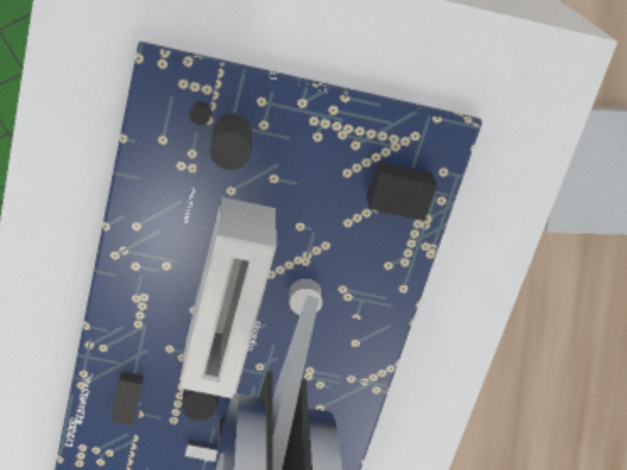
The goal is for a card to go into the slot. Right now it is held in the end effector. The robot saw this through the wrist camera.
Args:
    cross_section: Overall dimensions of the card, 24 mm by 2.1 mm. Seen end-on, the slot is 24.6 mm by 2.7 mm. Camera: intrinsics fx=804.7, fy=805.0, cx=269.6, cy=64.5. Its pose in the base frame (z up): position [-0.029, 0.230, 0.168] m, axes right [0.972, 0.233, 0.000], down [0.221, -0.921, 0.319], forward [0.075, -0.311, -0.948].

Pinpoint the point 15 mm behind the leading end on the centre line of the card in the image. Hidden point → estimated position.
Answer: x=279, y=418
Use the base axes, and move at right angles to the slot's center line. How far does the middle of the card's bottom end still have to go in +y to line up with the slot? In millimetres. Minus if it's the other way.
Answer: 0
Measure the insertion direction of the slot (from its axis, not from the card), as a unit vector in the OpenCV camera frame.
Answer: [0.00, -0.32, 0.95]
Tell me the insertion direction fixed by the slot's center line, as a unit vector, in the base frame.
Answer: [0.00, 0.00, -1.00]
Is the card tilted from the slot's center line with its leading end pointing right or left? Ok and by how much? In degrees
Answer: right, 12 deg
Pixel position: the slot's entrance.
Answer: x=226, y=321
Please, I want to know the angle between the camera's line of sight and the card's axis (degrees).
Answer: 48 deg
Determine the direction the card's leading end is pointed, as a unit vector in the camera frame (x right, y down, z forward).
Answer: [0.21, -0.46, 0.86]
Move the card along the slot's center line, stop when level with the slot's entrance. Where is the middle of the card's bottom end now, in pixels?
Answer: x=296, y=334
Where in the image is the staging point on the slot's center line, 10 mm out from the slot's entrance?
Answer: x=222, y=359
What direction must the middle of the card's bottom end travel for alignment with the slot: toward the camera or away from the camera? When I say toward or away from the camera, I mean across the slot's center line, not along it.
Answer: toward
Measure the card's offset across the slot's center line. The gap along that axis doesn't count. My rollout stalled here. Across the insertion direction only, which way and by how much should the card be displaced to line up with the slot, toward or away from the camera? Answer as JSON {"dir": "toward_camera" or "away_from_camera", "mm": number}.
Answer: {"dir": "toward_camera", "mm": 3}
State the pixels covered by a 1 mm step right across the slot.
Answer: 5.8
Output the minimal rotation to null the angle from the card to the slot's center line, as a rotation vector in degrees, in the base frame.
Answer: [-12, 10, 0]
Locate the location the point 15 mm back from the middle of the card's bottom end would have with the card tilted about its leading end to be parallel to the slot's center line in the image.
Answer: x=299, y=408
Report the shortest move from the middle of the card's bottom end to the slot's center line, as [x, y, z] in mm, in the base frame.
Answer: [-12.5, -0.2, 0.0]
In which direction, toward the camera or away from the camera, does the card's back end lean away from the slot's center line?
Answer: away
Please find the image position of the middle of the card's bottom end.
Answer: x=296, y=344
